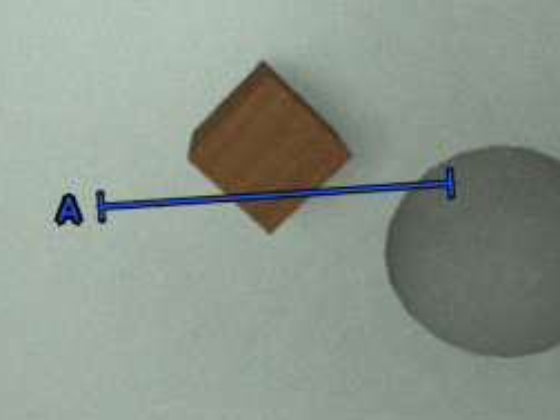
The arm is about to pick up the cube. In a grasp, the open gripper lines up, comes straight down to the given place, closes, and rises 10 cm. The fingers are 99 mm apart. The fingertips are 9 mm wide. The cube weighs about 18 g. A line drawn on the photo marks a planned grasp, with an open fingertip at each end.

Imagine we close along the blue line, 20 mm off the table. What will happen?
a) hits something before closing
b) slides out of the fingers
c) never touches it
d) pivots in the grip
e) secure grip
b
